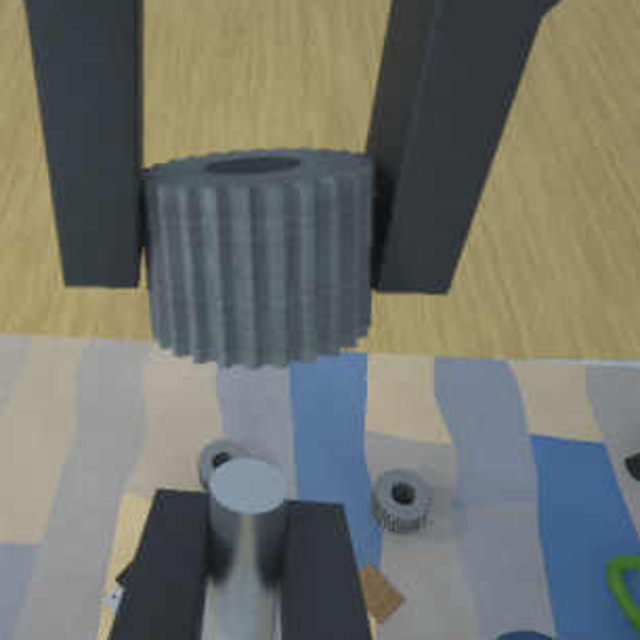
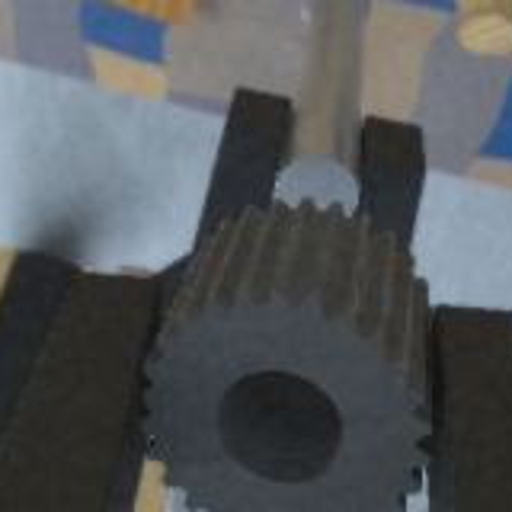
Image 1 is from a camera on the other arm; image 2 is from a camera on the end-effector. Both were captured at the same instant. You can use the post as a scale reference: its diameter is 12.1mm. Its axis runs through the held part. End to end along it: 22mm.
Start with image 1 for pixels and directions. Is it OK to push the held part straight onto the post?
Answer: Not yet. Tilt the held part's tail end 4.9° to the right and 6.6° toward the viewer, pivoting on its leading end. Move the held part 1.5 mm toward the viewer. Then guide it straight on.
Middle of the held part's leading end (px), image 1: (259, 322)
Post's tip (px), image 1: (249, 484)
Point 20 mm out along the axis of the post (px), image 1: (254, 377)
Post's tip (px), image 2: (317, 193)
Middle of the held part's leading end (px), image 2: (307, 311)
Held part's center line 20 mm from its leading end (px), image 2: (281, 417)
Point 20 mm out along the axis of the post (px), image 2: (307, 279)
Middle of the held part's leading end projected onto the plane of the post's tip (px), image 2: (320, 184)
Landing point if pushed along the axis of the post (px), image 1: (250, 477)
